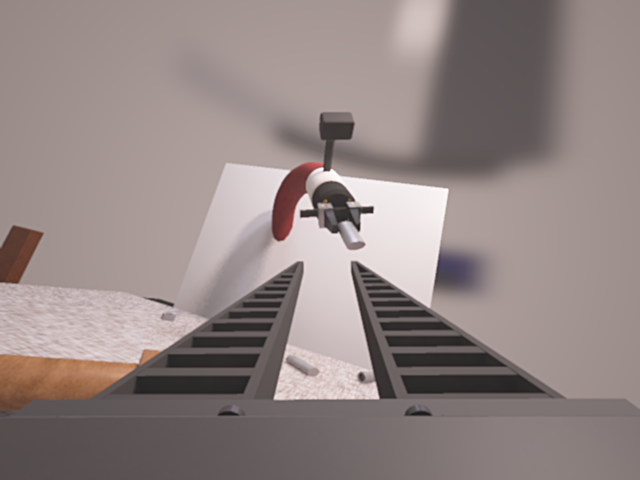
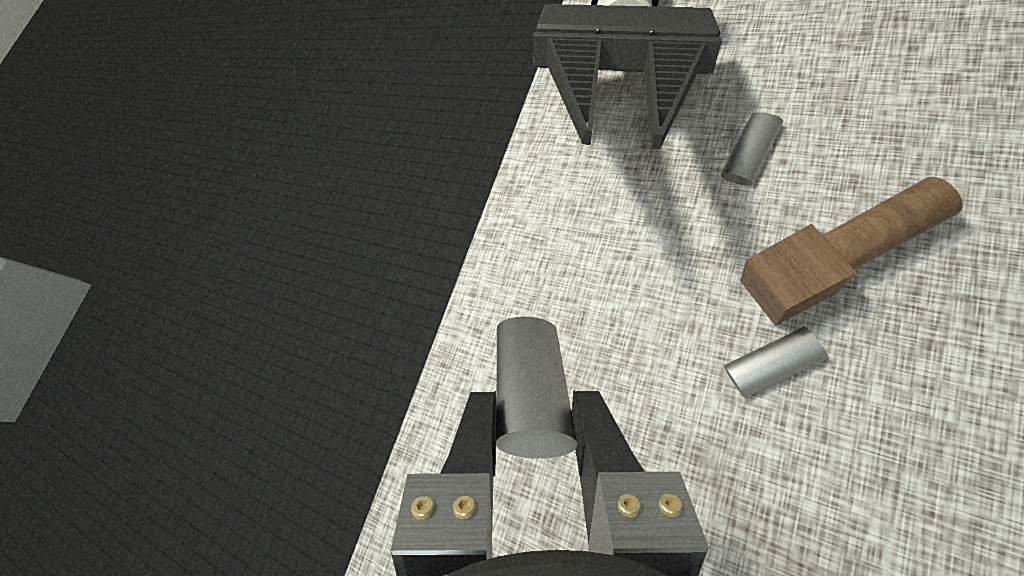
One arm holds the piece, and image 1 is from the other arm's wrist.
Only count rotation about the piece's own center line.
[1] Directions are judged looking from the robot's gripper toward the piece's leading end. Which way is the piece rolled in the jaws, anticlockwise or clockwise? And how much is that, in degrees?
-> 5° clockwise

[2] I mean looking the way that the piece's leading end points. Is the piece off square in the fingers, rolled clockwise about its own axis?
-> yes

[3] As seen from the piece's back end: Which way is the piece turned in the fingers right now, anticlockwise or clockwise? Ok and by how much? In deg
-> 5° clockwise

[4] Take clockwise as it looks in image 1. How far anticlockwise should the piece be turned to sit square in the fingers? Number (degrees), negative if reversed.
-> -5
